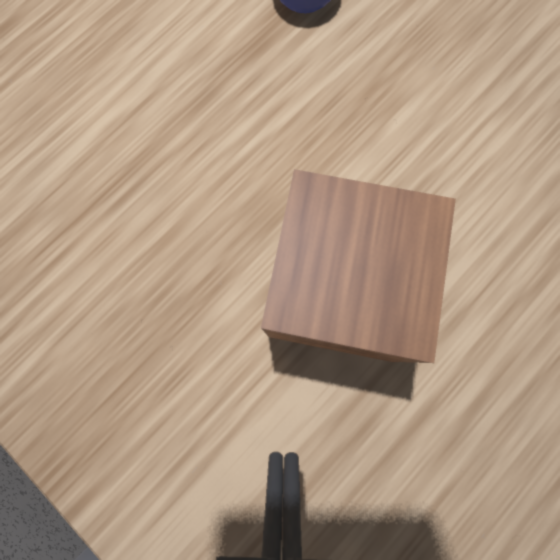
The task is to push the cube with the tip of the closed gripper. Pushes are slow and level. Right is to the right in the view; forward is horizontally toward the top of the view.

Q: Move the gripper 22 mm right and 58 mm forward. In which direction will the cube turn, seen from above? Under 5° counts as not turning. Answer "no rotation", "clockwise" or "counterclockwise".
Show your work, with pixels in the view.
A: The push goes from [283, 474] to [342, 310].
In the view, it goes mostly up.
The center of mass is at [348, 277]. Projected to the push's height, it's at [355, 268].
The push's line passes through the center of mass.
Pushing up, through the center of mass, slides it with almost no turn.
Answer: no rotation
